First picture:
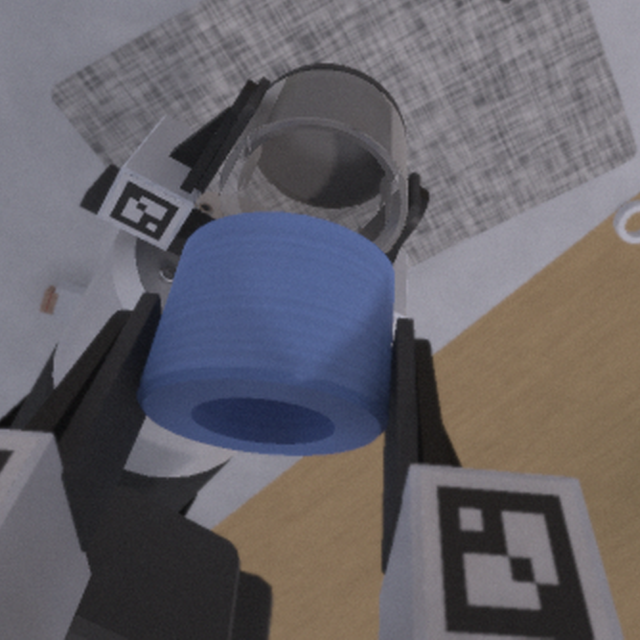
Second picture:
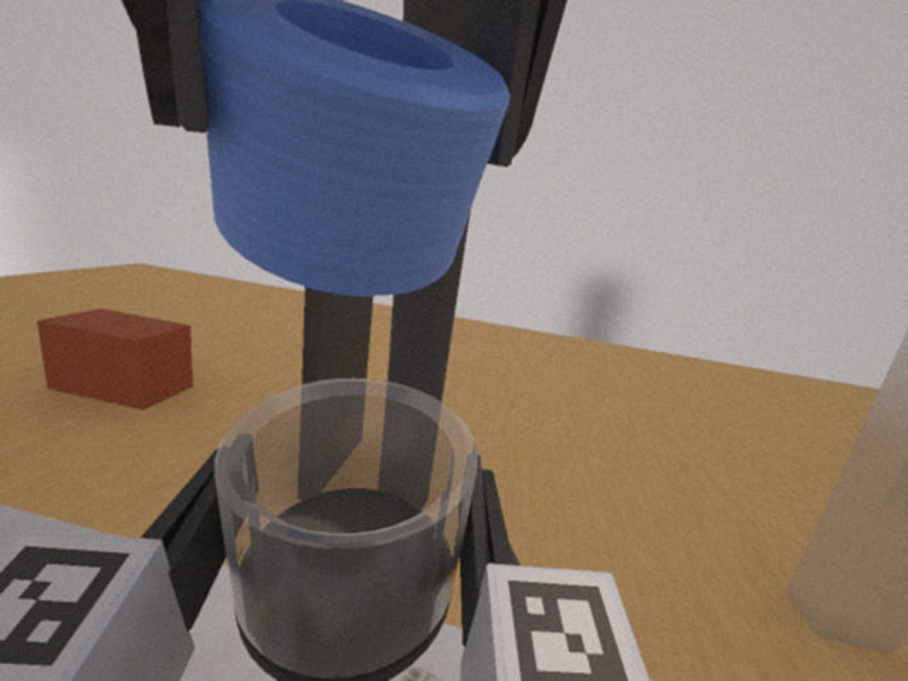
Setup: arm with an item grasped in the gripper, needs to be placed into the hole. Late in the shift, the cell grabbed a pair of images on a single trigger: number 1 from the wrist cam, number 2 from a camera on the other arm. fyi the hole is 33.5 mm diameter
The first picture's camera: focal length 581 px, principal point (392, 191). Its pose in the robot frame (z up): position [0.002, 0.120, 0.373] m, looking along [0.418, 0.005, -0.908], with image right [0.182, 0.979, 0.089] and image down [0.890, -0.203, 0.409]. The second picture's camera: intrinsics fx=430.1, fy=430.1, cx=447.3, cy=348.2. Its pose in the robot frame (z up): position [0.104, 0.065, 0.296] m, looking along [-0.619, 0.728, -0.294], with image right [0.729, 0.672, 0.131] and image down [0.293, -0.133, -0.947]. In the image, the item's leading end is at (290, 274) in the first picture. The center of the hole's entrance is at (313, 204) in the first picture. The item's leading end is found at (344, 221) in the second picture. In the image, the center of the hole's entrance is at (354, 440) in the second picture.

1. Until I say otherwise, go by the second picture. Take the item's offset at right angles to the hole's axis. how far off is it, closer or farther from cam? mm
farther, 7.6 mm
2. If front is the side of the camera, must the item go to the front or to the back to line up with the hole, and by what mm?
To the front, 7.6 mm.
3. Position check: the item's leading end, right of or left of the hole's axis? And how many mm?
left, 2.5 mm
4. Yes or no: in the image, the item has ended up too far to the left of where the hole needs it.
Yes
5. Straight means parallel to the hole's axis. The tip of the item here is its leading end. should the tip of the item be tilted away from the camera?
no
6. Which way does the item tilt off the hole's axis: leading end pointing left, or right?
left
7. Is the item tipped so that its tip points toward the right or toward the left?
Its tip points toward the left.
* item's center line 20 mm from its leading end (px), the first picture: (267, 401)
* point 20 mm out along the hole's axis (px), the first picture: (300, 262)
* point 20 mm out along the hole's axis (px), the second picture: (359, 328)
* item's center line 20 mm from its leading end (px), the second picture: (365, 64)
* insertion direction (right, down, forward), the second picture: [-0.12, 0.89, 0.43]
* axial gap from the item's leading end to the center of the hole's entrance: 33.4 mm
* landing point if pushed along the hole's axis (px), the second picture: (340, 413)
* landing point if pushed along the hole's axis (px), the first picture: (315, 172)
